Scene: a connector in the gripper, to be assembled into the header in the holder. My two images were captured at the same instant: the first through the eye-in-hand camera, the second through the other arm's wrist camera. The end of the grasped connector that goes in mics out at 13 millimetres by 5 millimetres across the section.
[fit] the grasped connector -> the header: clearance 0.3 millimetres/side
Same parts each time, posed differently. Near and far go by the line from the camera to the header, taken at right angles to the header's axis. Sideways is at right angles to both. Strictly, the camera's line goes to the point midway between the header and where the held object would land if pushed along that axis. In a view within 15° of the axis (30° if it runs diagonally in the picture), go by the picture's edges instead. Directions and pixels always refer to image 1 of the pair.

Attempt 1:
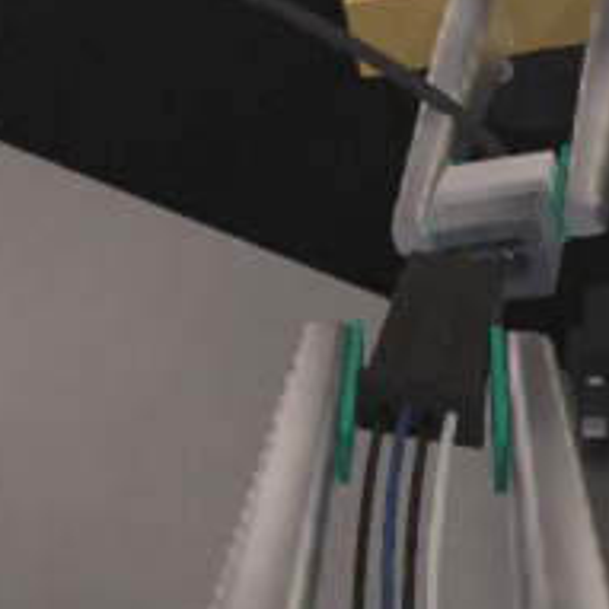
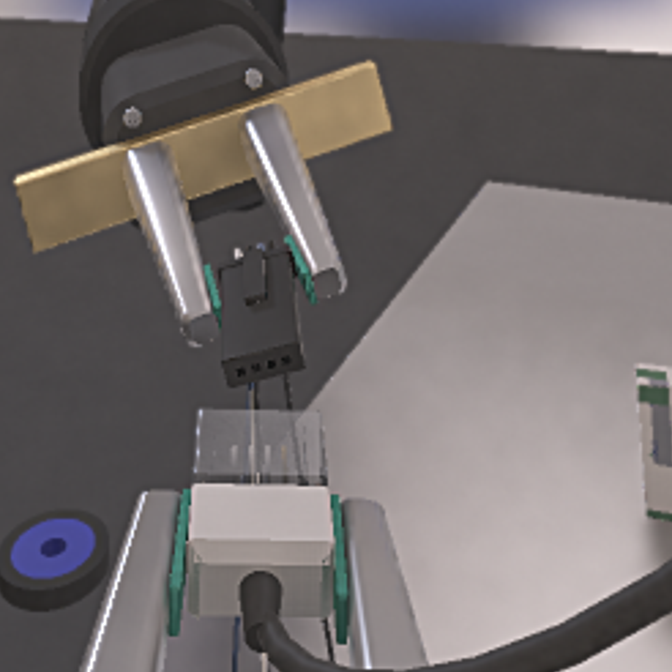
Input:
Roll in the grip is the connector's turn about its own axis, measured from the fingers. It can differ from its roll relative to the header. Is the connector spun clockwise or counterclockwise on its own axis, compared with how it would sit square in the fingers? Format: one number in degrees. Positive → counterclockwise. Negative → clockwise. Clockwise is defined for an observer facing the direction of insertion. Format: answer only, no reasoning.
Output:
1
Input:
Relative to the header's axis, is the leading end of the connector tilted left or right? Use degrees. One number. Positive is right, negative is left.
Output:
-3
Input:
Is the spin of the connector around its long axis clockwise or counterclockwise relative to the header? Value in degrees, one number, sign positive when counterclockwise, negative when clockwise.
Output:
-15
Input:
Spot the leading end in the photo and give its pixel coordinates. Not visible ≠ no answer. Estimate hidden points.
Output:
[456, 274]

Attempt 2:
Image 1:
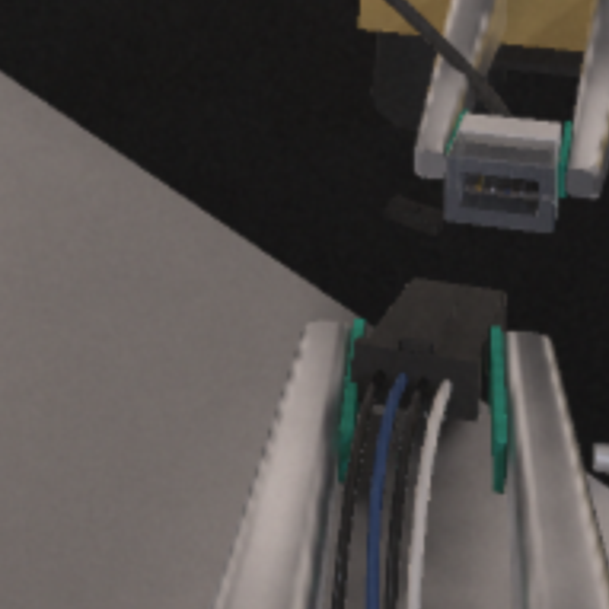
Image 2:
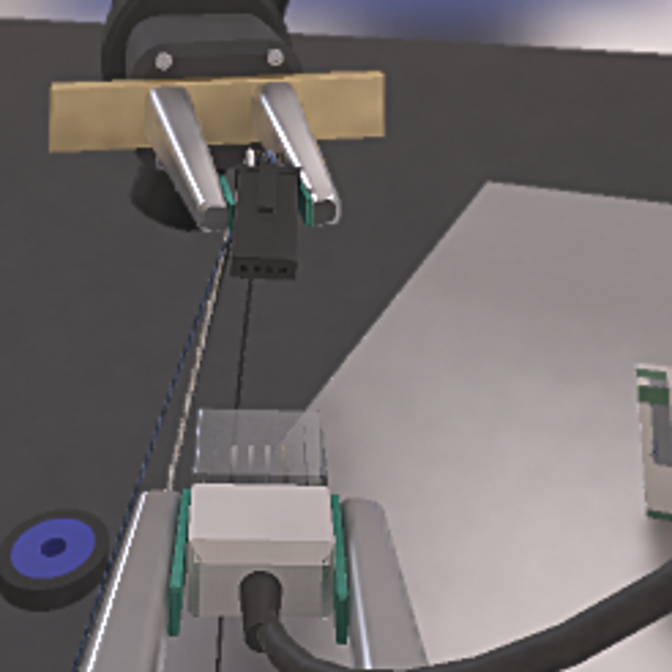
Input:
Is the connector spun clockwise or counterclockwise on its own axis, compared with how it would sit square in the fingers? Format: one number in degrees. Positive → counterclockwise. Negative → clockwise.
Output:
-2
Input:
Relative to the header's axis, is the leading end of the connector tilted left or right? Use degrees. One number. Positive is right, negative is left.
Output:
5
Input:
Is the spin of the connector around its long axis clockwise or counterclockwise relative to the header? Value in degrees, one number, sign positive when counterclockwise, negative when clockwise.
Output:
0
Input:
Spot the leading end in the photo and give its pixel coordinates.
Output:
[458, 305]
